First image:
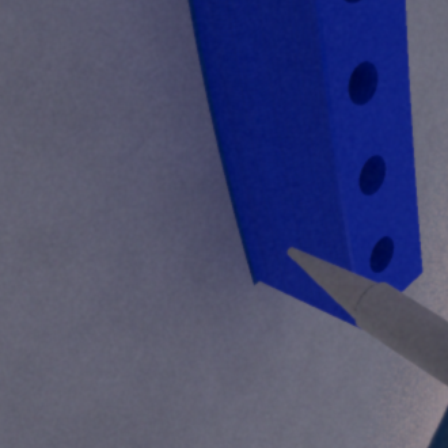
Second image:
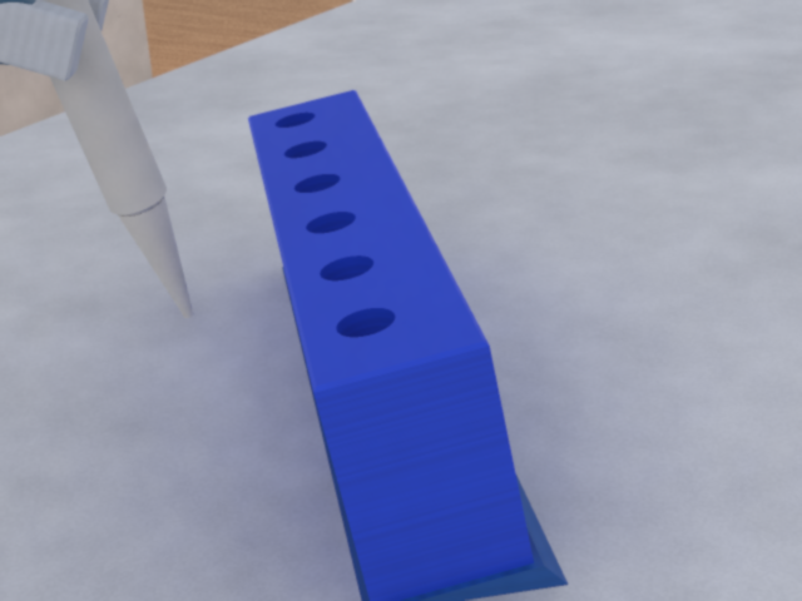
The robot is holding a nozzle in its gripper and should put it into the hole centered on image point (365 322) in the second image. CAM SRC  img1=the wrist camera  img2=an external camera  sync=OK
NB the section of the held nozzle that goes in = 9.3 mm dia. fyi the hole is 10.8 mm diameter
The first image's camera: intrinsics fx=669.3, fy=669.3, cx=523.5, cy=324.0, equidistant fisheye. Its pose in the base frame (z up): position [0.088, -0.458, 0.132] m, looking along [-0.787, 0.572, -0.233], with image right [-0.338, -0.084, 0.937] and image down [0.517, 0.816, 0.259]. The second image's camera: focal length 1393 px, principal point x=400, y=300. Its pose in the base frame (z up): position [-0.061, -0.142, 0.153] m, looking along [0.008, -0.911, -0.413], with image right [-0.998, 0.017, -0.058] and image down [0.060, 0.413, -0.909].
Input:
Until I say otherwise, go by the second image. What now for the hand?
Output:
Swing the nozzle's back end 5° right and 7° away from the camera, pivoting on its tip. Move the nozzle 30.9 mm right and 23.0 mm towards the camera. Then push it straight in.
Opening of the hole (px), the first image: x=382, y=254
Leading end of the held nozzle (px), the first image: x=290, y=250
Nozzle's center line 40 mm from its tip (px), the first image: x=421, y=336
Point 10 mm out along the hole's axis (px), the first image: x=410, y=265
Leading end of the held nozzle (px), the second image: x=189, y=315
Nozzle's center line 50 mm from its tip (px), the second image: x=88, y=83
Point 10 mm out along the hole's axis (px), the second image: x=353, y=272
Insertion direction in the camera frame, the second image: [0.20, 0.88, 0.43]
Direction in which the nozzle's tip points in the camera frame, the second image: [0.27, 0.80, 0.53]
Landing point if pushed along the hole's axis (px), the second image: x=189, y=316
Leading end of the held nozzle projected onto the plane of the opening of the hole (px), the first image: x=289, y=250

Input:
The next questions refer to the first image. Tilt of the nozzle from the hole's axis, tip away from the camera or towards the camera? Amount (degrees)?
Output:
Towards, 2°

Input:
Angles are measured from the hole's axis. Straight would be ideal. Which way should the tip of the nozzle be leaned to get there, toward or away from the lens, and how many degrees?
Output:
Away from the lens, 2°
